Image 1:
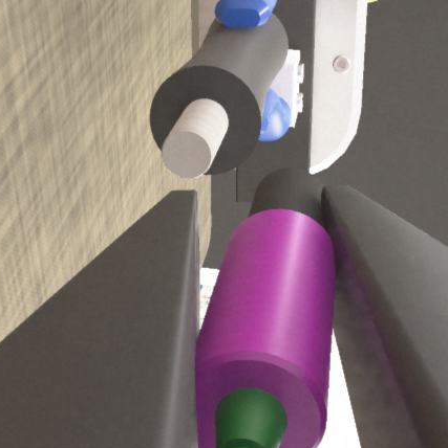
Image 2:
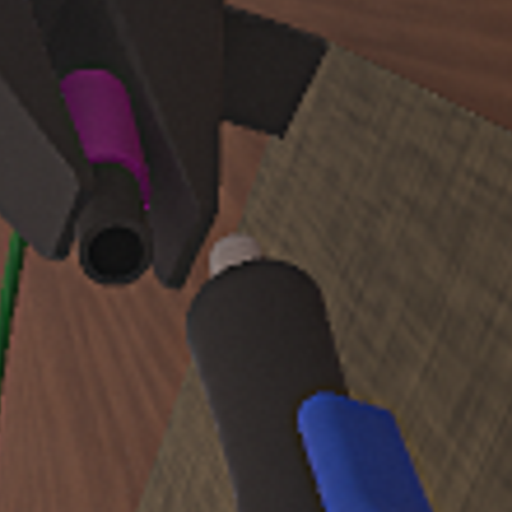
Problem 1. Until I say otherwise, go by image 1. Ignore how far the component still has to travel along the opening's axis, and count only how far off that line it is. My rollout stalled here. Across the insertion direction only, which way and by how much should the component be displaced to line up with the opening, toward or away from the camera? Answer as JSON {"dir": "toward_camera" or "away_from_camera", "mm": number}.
{"dir": "away_from_camera", "mm": 1}
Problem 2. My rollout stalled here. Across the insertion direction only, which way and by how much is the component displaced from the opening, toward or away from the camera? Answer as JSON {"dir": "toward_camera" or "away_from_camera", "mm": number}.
{"dir": "toward_camera", "mm": 1}
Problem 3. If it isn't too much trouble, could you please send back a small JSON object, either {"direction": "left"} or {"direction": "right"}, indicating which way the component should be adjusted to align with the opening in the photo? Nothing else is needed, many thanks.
{"direction": "right"}
